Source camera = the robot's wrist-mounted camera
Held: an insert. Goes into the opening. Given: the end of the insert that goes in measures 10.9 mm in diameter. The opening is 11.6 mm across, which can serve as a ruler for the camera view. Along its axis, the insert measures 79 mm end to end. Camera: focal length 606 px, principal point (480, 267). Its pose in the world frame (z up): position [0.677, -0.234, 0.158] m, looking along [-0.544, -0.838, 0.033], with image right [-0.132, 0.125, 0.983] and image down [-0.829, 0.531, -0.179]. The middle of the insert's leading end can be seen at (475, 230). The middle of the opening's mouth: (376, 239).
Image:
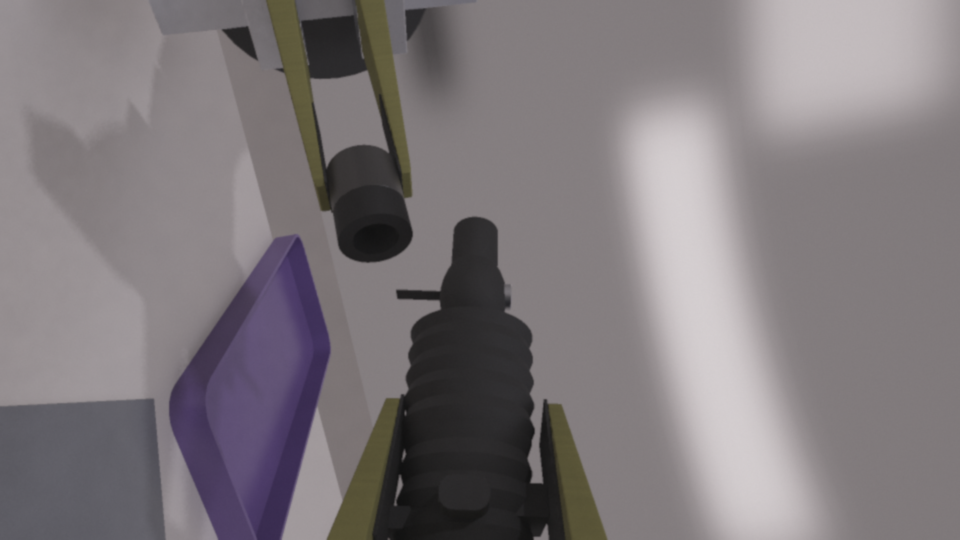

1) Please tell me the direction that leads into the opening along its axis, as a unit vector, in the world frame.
[0.38, -0.92, -0.10]

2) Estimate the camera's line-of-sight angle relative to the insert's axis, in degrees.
51

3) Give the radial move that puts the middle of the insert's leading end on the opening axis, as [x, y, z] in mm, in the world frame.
[-3.1, 1.3, -24.1]

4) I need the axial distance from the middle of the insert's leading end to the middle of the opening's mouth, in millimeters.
7.1

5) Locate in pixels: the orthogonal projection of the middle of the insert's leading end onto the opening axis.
(380, 261)

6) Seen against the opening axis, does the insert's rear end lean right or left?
left

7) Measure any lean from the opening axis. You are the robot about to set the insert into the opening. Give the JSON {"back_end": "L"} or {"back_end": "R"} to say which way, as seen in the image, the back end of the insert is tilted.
{"back_end": "L"}

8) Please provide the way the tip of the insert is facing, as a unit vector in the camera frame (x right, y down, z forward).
[0.03, -0.81, 0.58]

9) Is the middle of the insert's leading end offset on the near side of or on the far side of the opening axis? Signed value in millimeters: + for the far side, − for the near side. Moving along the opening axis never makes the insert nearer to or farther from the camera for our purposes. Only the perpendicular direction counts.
-2.0

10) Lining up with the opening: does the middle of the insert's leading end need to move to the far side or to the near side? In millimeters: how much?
2.0 mm to the far side

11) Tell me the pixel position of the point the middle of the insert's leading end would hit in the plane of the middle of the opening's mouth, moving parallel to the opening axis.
(468, 209)

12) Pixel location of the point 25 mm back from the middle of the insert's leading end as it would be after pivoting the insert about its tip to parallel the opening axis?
(504, 315)

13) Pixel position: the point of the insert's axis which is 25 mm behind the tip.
(472, 318)

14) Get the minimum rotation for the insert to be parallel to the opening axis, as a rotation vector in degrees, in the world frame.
[15, 6, 1]

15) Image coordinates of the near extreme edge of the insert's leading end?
(473, 216)

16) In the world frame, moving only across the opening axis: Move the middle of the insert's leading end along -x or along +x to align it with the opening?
-x

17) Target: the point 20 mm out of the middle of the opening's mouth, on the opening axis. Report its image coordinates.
(390, 304)

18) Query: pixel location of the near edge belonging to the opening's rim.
(370, 224)
